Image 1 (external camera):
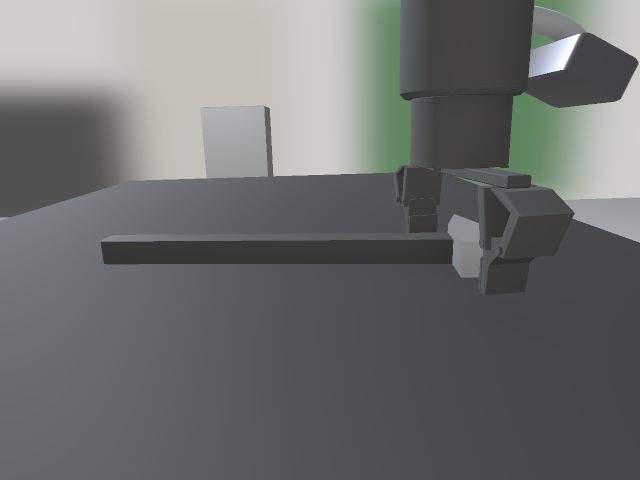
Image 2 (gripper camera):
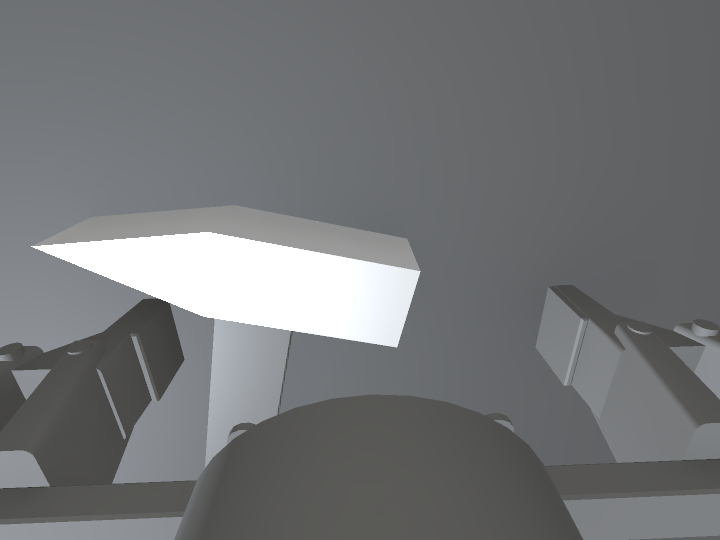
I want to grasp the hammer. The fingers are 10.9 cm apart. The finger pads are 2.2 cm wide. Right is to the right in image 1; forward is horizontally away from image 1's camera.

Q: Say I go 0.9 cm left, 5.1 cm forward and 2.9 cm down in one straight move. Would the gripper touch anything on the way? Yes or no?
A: Yes
